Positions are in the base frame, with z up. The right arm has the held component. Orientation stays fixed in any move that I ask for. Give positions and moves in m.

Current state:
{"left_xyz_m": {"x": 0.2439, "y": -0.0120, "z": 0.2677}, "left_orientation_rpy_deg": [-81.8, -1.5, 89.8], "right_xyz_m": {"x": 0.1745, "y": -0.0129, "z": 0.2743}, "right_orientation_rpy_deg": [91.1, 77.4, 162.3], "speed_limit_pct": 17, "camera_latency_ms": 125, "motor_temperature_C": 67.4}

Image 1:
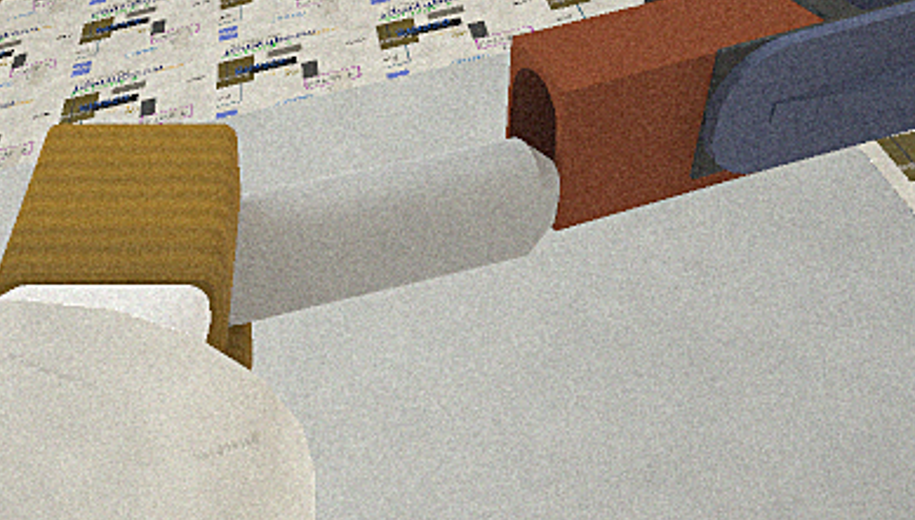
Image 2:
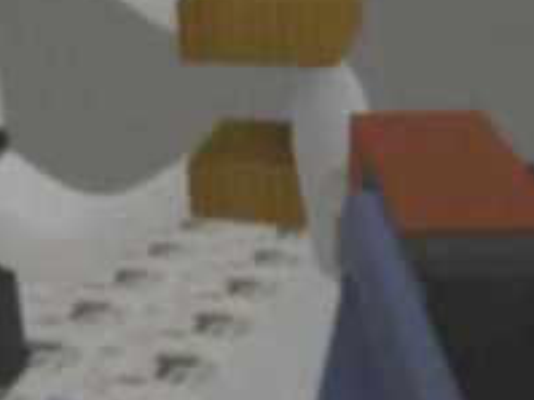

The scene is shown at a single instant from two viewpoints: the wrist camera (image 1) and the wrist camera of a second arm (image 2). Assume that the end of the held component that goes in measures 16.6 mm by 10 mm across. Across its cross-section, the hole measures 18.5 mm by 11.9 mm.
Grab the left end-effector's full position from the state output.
{"x": 0.2439, "y": -0.0120, "z": 0.2677}
